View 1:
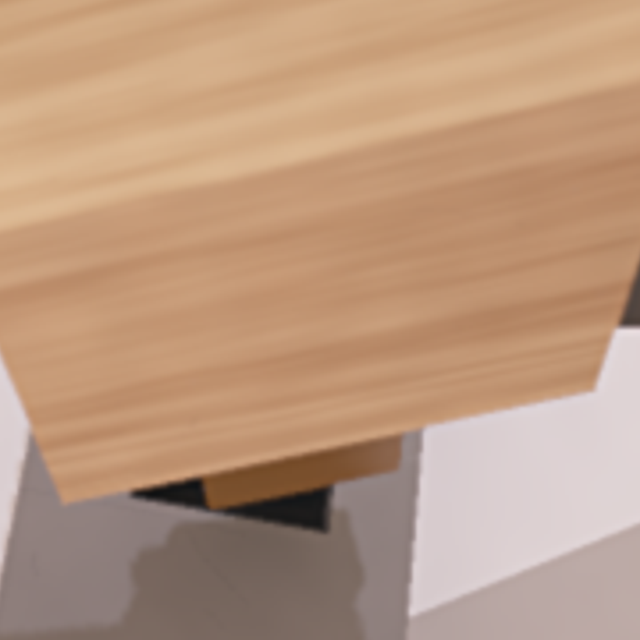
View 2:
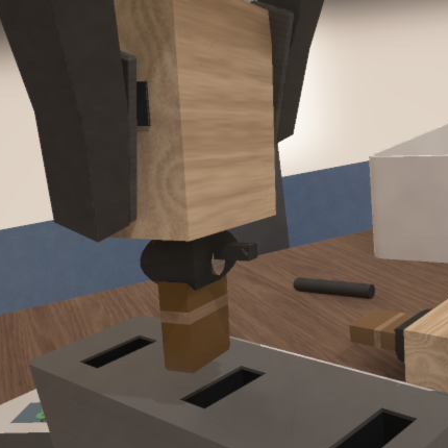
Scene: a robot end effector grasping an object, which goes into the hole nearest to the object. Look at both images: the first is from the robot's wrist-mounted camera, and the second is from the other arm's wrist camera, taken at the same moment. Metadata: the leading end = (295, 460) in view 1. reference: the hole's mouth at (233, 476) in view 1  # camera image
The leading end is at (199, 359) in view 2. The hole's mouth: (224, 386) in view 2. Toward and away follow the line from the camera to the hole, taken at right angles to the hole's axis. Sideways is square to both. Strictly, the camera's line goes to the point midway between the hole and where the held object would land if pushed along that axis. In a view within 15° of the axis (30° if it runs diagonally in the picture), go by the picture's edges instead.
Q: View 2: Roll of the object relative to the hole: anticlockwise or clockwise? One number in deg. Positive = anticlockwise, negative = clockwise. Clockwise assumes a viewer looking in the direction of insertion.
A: 21

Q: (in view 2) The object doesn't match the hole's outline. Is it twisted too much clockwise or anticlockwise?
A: anticlockwise

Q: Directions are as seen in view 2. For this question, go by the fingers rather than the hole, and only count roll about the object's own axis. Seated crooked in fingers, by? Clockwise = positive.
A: -9°

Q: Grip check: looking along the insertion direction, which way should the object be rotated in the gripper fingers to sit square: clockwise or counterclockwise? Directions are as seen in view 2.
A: Clockwise

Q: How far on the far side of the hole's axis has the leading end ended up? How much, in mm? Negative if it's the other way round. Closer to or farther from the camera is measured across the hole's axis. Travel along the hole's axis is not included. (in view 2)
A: -3

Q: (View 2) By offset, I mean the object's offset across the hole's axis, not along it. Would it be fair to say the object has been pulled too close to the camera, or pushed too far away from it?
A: pulled

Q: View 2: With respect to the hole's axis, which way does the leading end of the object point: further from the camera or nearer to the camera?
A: nearer
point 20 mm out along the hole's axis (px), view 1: (250, 407)
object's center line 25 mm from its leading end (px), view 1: (288, 358)
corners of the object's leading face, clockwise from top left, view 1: (199, 449), (375, 411), (394, 471), (214, 509)
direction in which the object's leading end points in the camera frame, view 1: [0.22, 0.49, 0.84]
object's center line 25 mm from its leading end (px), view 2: (192, 256)
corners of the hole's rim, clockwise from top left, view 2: (182, 399), (241, 366), (263, 373), (204, 407)
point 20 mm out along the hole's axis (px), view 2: (211, 312)
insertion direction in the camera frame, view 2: [0.10, 0.90, 0.42]
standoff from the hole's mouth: 10 mm
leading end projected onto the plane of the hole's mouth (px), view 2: (205, 394)
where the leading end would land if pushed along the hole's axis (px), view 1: (284, 491)

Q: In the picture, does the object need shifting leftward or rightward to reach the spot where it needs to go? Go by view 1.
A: It needs shifting leftward.
